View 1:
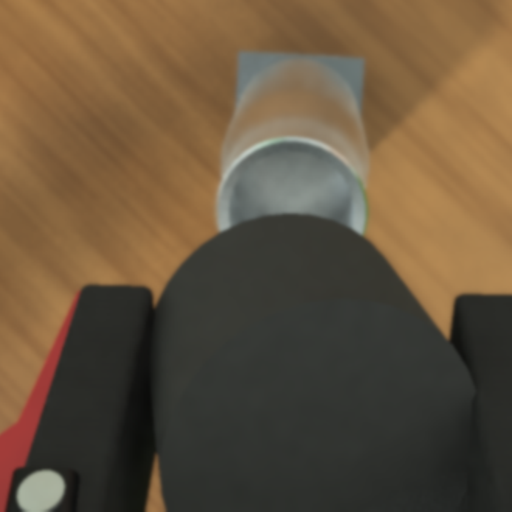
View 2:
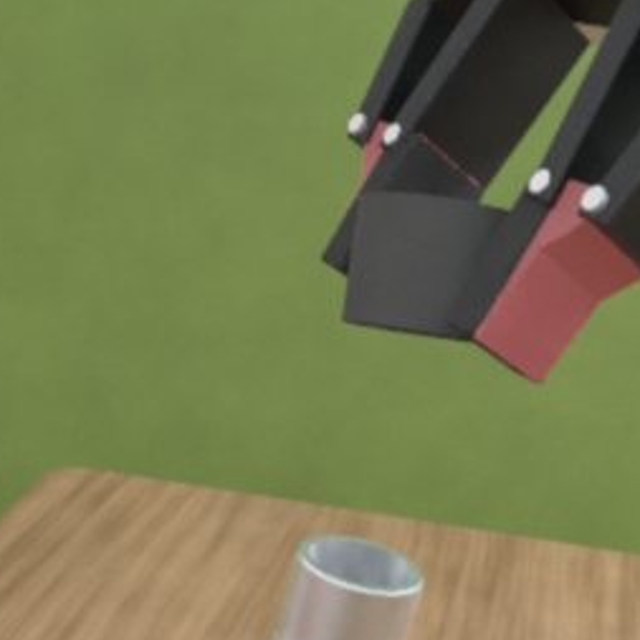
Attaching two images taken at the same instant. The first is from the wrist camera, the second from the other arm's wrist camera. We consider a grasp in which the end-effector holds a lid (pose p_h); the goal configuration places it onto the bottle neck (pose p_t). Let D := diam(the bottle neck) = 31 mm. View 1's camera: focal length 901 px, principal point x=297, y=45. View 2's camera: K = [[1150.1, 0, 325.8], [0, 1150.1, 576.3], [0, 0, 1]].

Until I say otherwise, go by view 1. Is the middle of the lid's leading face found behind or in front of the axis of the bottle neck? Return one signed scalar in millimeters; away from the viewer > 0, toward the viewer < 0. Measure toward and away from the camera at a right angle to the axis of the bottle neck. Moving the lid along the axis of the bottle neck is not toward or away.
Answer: 0.0

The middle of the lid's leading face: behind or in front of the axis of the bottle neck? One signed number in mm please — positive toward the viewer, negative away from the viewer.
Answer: 0.0

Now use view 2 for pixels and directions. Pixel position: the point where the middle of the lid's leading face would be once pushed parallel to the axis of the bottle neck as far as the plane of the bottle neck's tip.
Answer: x=362, y=563

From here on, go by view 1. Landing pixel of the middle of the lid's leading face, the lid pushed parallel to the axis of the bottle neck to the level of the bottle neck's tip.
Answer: x=289, y=213

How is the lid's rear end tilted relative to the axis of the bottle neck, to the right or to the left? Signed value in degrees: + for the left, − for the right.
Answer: -13

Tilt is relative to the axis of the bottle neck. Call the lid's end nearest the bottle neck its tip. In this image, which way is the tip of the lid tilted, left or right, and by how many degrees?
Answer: Left, 13 degrees

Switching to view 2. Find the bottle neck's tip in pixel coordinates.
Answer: x=361, y=562

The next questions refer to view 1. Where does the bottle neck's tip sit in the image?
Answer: x=291, y=213

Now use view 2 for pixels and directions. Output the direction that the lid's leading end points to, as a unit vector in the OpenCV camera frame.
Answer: [-0.15, 0.97, 0.19]

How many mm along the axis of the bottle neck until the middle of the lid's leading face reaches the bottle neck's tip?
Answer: 55.8 mm

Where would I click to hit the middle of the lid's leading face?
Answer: x=424, y=334

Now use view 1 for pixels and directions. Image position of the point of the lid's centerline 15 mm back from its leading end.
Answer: x=304, y=397

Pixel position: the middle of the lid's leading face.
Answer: x=280, y=338

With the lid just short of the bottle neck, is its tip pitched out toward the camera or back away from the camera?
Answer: Out toward the camera

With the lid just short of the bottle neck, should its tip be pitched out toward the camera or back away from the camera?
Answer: Back away from the camera

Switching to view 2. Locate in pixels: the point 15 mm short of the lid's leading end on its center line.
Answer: x=436, y=264

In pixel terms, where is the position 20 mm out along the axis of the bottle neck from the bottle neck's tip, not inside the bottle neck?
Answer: x=382, y=484

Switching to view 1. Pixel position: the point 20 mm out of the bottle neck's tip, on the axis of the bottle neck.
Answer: x=289, y=248
